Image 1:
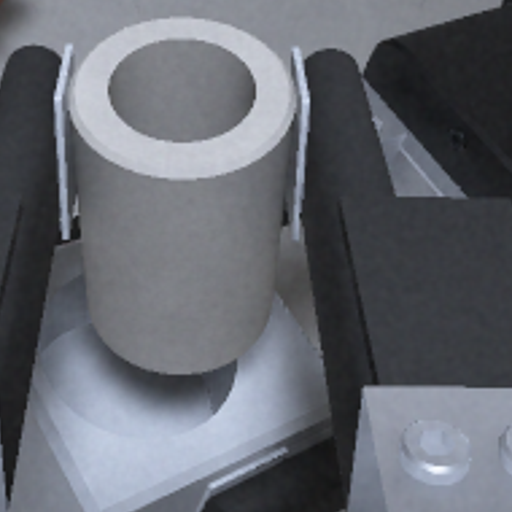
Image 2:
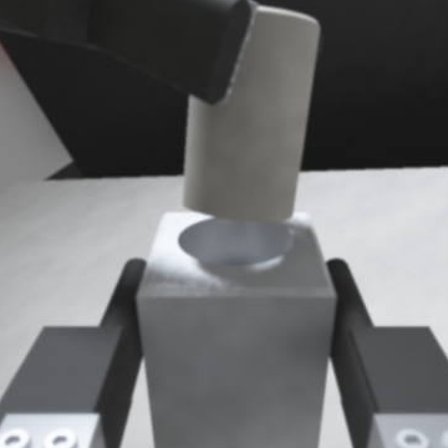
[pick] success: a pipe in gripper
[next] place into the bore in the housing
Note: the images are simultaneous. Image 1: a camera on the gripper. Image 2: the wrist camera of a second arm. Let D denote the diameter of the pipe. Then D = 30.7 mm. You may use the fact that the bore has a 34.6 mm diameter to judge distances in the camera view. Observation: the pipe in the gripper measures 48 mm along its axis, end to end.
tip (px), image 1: (179, 293)
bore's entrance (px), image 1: (139, 346)
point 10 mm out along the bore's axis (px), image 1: (151, 313)
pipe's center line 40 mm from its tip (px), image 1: (181, 127)
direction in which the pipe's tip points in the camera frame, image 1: [-0.01, 0.68, 0.73]
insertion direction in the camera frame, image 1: [-0.22, 0.67, 0.71]
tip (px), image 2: (237, 208)
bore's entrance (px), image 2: (235, 238)
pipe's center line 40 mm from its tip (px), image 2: (254, 50)
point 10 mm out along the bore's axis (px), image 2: (235, 206)
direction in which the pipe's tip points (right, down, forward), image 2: [-0.10, 0.94, 0.34]
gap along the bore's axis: 12 mm
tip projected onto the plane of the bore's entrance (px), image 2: (237, 246)
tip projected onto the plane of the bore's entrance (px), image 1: (165, 331)
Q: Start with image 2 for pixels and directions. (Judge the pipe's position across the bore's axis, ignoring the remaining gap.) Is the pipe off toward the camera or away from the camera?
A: toward the camera
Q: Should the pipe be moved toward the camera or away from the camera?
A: away from the camera
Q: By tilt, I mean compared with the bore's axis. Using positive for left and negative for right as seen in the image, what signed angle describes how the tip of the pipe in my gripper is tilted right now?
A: 6°
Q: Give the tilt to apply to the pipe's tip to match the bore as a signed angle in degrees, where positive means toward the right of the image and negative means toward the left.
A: +6°
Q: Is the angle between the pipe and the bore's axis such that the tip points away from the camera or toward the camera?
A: toward
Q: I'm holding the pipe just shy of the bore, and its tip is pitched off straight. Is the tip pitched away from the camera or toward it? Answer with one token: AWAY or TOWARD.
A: TOWARD
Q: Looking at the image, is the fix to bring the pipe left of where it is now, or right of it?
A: The fix is to bring it left.
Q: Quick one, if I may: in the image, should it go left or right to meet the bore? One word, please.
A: left
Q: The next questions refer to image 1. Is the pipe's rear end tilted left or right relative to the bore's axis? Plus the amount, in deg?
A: left, 12°
